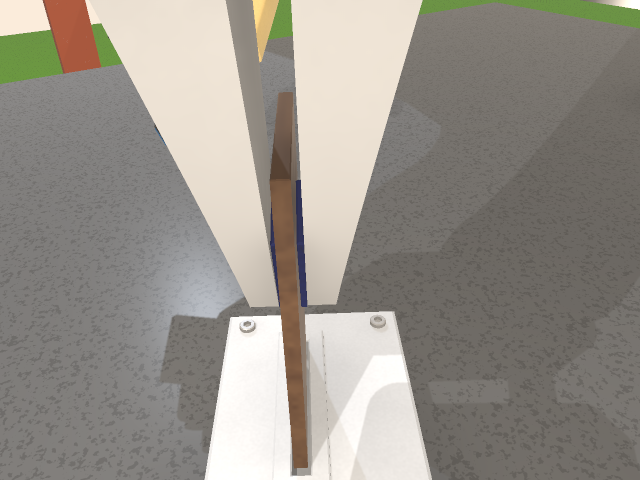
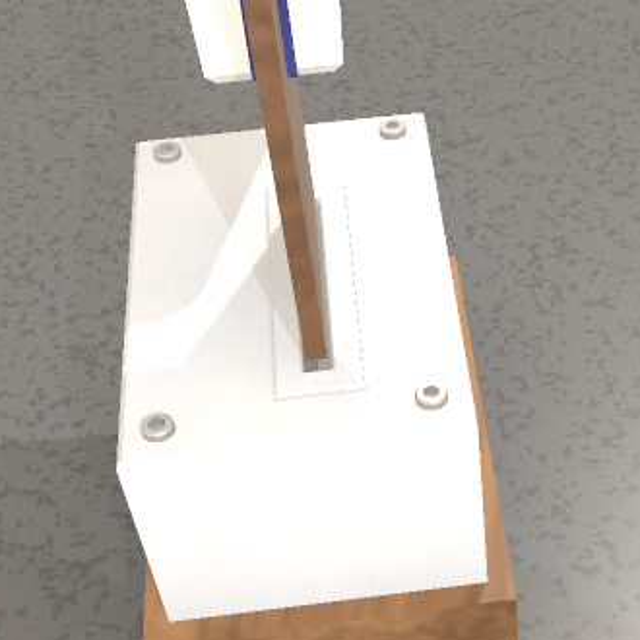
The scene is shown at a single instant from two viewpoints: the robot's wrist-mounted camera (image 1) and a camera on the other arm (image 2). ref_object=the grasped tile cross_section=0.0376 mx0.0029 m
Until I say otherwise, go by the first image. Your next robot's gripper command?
It's lined up and straight, so push it straight in.
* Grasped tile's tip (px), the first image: (300, 395)
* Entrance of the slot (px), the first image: (300, 399)
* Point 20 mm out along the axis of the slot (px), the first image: (297, 337)
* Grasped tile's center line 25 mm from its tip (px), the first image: (295, 315)
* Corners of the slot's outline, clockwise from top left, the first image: (293, 341), (308, 340), (311, 473), (291, 474)
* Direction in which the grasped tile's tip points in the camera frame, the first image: [0.02, 0.83, 0.55]
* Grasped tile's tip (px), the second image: (310, 272)
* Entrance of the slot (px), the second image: (311, 278)
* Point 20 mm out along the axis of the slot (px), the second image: (291, 161)
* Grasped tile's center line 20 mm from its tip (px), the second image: (291, 154)
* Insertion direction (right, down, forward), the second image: [0.03, 0.65, 0.76]
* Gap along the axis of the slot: 1 mm
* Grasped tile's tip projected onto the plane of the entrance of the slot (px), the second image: (311, 278)
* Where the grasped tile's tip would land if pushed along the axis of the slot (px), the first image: (300, 399)
